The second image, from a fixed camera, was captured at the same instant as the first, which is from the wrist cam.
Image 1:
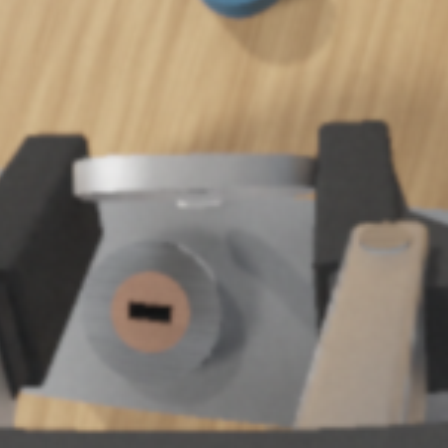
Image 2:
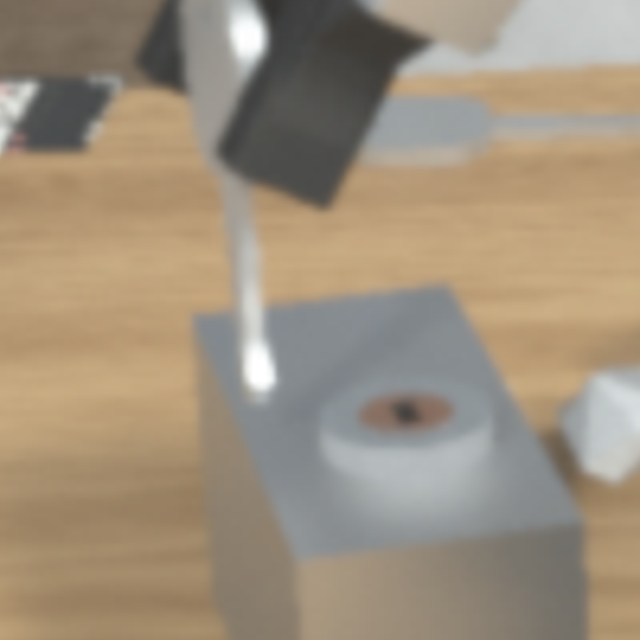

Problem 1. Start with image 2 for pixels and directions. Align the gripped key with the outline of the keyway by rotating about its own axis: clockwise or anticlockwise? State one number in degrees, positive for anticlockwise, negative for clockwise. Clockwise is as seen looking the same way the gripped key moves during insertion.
-7
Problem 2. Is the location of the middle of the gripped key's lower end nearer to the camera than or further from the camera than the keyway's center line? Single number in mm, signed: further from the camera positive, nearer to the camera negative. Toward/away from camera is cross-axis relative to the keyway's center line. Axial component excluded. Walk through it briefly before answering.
Image 2: tip at (257, 401), keyway at (406, 412)
Image 1: tip at (197, 199), keyway at (149, 312)
Let g be the gap along the axis, d the offset away from image 2's camera, and s the offset to the right in image 2
s ≈ -18.8 mm
In image 2 it looks 2.5 mm out along the axis: 0.91 g + 0.41 d + 0.01 s = 2.5
In image 1 it looks -11.0 mm out along the axis: 0.22 g - 0.86 d + 0.46 s = -11.0
Solving: g = 1.5 mm, d = 3.1 mm
Answer: 3.1
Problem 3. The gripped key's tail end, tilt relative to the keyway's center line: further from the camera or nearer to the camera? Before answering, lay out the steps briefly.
If it were straight, the gripped key would be seen about 66° from end-on
It's seen about 75° from end-on
Its tail end leans 75 - 66 = 9° further from the camera, so its tip points nearer to the camera
Answer: further
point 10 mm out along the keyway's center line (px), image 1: (135, 315)
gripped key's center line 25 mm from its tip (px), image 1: (196, 189)
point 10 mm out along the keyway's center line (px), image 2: (402, 340)
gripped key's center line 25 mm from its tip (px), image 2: (239, 210)
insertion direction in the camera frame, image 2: [0.05, 0.88, 0.48]
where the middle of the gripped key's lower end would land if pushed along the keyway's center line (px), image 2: (258, 412)
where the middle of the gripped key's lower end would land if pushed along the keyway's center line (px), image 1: (198, 200)
